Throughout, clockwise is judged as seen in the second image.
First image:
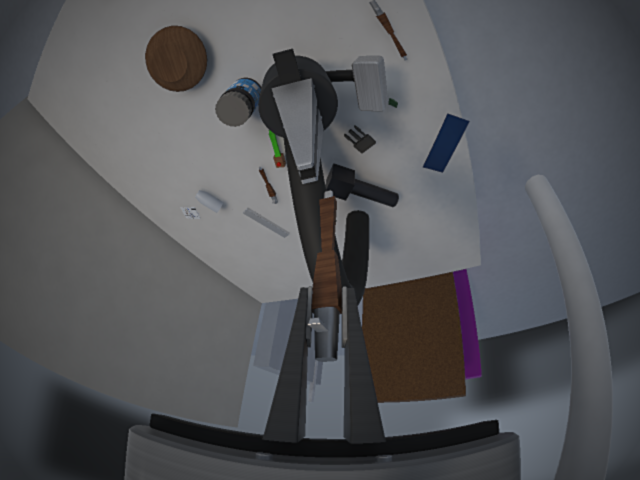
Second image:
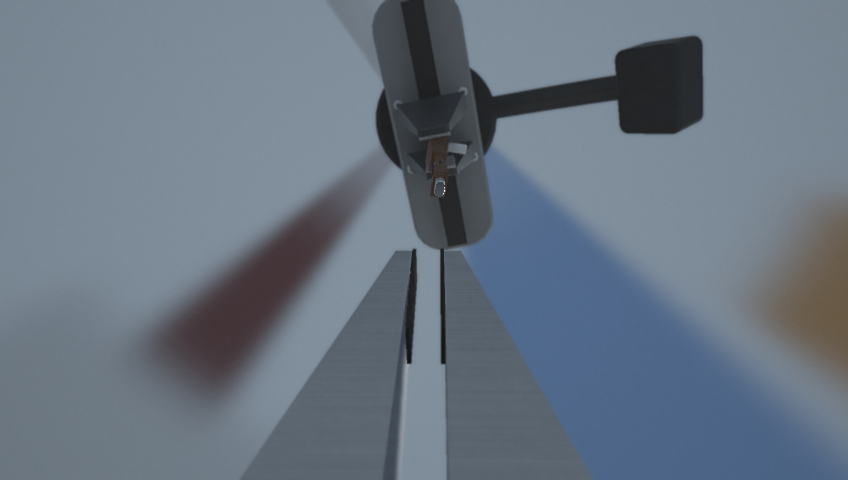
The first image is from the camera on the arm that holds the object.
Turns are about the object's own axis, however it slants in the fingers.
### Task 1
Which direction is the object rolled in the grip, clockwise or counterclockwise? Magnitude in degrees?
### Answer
20 deg clockwise
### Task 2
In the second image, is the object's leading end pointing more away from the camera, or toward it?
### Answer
Toward
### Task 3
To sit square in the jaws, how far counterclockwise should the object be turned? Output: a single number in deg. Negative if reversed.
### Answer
20
